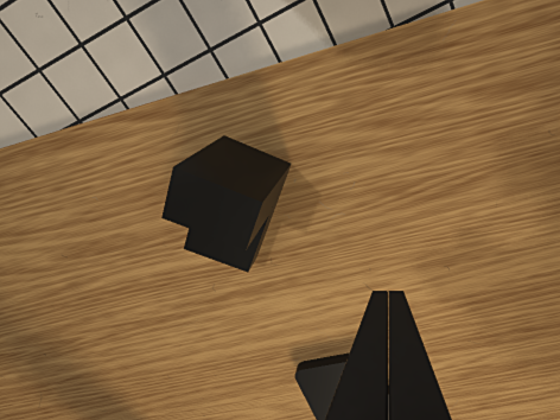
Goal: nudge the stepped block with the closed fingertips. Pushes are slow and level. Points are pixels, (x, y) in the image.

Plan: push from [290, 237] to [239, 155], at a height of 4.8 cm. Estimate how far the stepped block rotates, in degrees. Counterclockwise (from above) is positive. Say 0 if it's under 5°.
27
